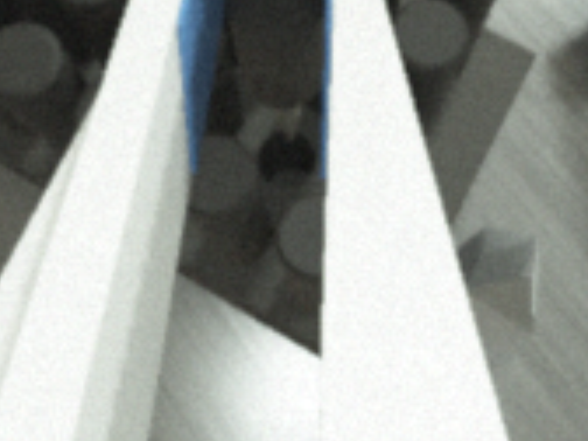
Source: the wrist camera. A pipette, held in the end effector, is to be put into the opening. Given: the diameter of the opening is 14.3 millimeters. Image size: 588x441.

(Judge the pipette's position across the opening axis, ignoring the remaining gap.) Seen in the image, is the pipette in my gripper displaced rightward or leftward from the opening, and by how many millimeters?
Rightward, 1.6 mm

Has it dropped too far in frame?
Yes

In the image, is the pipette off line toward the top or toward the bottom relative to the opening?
Toward the bottom

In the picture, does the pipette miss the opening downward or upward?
It misses downward in the picture.
